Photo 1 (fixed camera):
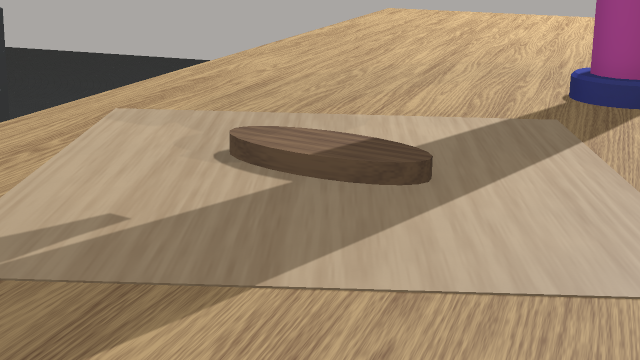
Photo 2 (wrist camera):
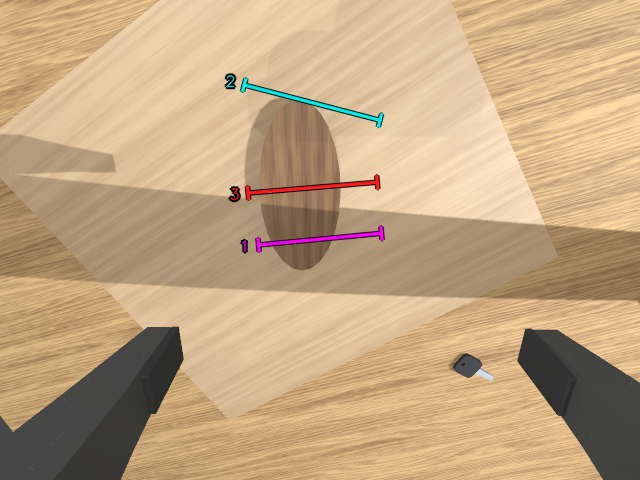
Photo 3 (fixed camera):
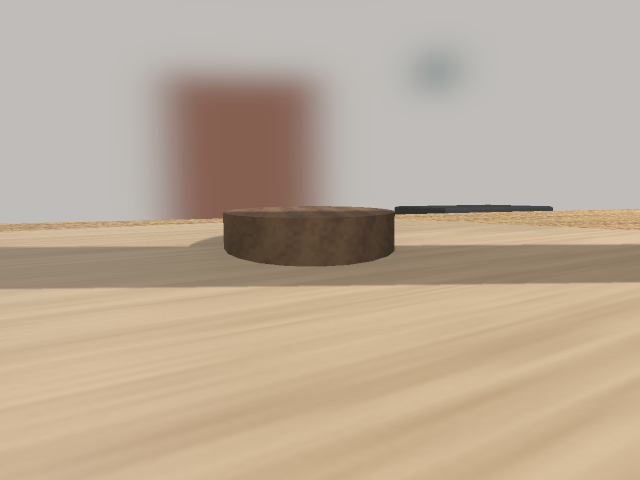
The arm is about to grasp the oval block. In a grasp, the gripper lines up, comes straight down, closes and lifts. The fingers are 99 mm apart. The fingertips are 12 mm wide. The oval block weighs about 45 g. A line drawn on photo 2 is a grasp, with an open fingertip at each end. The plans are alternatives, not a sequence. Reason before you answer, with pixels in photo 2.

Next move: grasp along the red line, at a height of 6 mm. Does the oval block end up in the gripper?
Open fingertips: [248, 193] and [377, 182]
Way in: clear.
The fingers overlap it by 6 mm from their tips.
Width at the pads: 60 mm
Once gripped, the pads press on it head-on.
Weight: about 45 g
Center of mass: [300, 190], 2 mm horizontally from the middle of where it's gripped
The pads can hold that.
Answer: Yes

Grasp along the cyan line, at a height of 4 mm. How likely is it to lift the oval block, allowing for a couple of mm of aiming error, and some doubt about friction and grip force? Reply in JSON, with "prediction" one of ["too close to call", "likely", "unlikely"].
Open fingertips: [244, 85] and [379, 120]
Way in: clear.
The fingers overlap it by 9 mm from their tips.
They meet a corner or a slope.
That's too steep for friction to hold.
Answer: {"prediction": "unlikely"}
